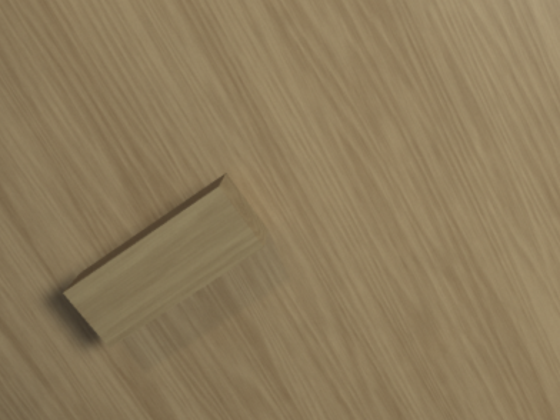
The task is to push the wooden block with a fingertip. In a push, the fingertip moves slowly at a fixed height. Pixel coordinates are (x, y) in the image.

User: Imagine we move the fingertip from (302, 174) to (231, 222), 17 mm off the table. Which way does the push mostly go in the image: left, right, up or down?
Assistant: left

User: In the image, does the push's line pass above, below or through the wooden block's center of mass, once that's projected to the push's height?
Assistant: Through it

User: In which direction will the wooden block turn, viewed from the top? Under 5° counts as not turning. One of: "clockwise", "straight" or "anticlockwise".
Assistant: straight
